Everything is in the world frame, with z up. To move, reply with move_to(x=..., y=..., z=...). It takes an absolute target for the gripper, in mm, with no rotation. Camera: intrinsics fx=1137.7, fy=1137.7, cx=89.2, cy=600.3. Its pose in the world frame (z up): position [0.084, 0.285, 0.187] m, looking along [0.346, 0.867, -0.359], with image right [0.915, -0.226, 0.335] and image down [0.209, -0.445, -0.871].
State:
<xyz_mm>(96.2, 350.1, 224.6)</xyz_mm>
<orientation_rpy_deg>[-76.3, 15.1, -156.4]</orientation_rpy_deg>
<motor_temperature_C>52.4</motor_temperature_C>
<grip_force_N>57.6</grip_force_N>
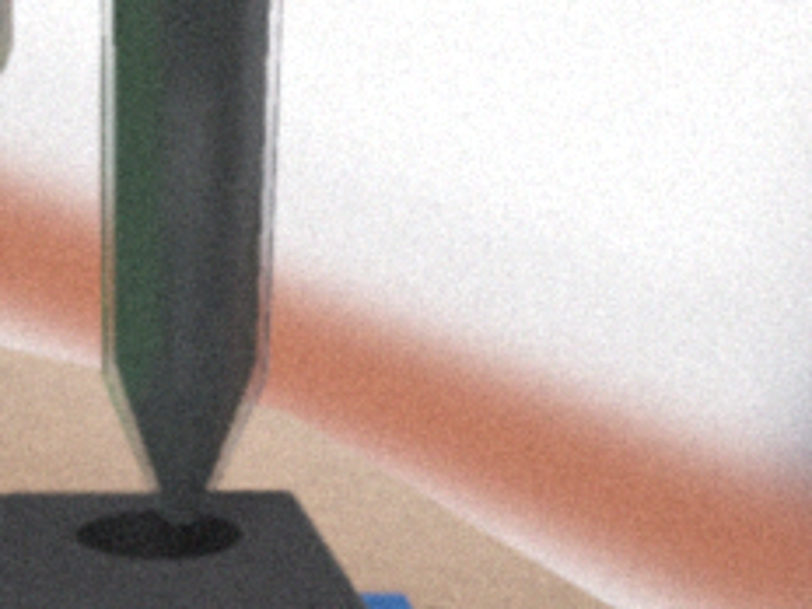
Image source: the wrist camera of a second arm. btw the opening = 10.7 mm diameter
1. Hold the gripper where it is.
move_to(x=96.2, y=350.1, z=224.6)
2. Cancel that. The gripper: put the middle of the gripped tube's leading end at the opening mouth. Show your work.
Now at (96.2, 350.1, 224.6)
Move by (-1.0, 0.3, -1.4)
x: 96.2 - 1.0 = 95.2
y: 350.1 + 0.3 = 350.4
z: 224.6 - 1.4 = 223.2
So: move_to(x=95.2, y=350.4, z=223.2)
